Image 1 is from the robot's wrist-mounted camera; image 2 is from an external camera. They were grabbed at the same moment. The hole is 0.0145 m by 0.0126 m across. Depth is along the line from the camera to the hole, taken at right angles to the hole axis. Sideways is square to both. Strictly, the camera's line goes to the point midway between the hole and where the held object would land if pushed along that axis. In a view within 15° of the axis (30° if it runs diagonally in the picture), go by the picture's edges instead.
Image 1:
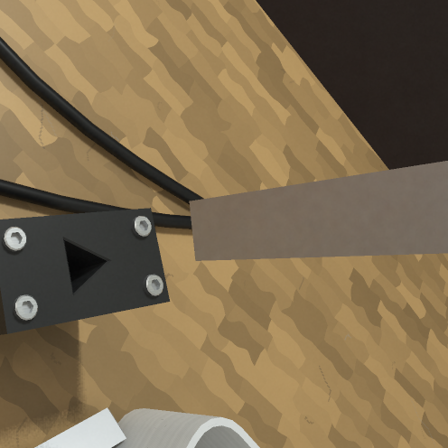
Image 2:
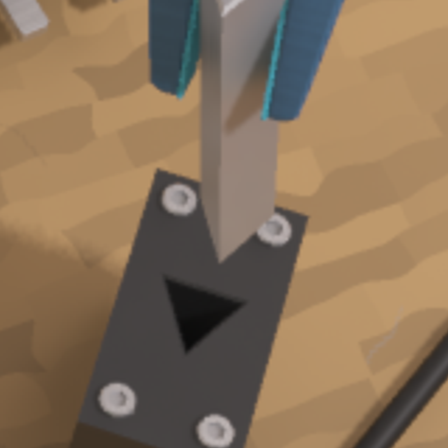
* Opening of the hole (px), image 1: (83, 264)
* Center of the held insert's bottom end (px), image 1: (202, 230)
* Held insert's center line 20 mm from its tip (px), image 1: (285, 222)
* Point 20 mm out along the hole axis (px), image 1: (124, 251)
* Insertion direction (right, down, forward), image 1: [-0.50, 0.24, 0.83]
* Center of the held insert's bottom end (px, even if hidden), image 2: (231, 226)
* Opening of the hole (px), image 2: (198, 310)
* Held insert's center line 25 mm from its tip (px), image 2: (232, 156)
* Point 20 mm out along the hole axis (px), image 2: (216, 261)
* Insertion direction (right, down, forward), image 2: [-0.03, 0.51, 0.86]
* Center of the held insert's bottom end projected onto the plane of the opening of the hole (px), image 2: (191, 332)
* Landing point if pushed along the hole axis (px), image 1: (97, 262)
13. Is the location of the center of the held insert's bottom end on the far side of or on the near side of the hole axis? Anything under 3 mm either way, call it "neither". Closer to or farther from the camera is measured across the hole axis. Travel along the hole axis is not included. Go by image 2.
Near side
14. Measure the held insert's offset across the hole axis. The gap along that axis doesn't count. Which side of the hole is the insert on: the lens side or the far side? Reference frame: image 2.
the lens side
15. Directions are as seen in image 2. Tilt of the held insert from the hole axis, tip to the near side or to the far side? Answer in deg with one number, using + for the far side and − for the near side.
4
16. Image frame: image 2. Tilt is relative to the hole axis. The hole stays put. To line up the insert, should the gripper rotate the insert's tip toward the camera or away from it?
Rotate the tip 4° toward the camera.
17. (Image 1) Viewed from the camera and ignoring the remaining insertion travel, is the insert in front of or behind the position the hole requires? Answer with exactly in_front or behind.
behind
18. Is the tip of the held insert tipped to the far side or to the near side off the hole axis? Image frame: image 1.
Near side
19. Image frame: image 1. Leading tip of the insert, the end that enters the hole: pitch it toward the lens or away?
Away
